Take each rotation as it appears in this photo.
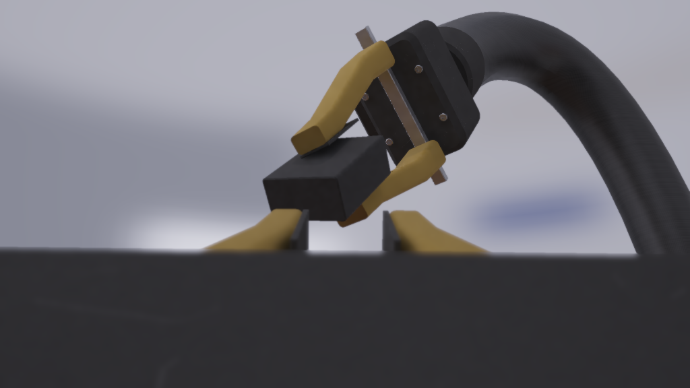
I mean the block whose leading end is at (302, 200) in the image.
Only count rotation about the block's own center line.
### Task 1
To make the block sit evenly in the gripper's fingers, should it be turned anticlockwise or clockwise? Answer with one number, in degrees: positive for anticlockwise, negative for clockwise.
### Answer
19
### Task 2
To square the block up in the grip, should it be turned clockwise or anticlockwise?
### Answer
Anticlockwise
